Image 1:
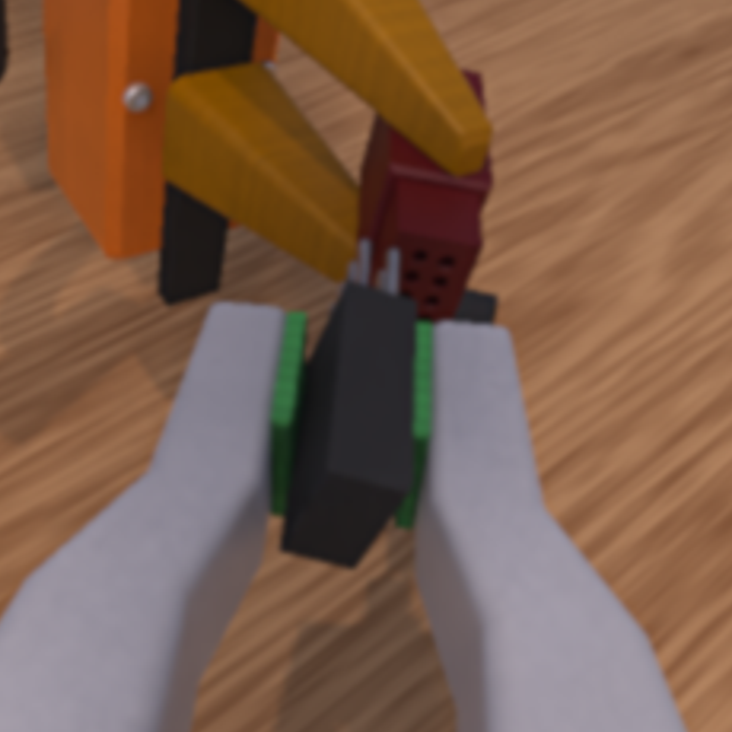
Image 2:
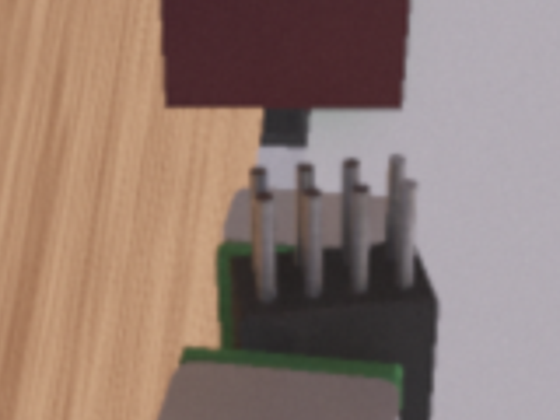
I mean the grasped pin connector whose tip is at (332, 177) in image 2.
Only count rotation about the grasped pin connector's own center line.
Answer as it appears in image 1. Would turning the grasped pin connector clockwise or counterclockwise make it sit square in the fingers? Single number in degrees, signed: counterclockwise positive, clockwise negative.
17
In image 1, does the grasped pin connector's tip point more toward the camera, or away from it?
away
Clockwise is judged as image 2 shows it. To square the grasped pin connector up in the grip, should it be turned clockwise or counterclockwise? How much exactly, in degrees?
17 deg clockwise
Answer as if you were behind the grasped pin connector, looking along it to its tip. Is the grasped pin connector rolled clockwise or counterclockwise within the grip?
clockwise
